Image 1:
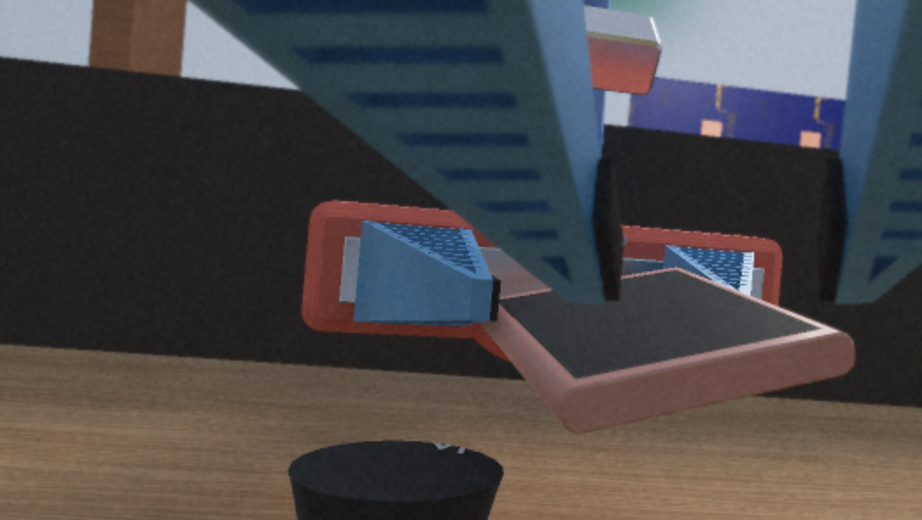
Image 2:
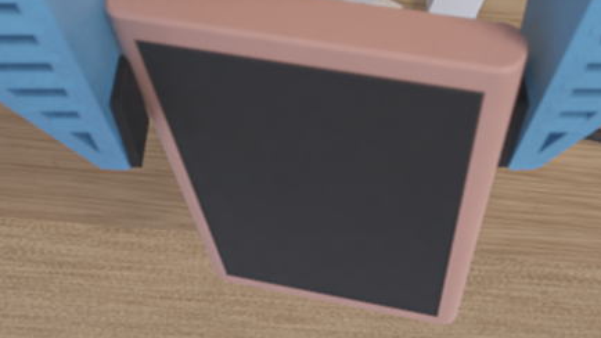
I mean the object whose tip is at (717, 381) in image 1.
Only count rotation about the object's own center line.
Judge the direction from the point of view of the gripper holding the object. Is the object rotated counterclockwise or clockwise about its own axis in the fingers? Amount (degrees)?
12.9° clockwise
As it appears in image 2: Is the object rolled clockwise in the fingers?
yes
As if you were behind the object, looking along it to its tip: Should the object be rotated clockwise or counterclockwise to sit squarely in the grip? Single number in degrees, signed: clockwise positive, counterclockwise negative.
-12.9
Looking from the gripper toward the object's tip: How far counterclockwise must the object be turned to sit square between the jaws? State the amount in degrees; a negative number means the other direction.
+12.9
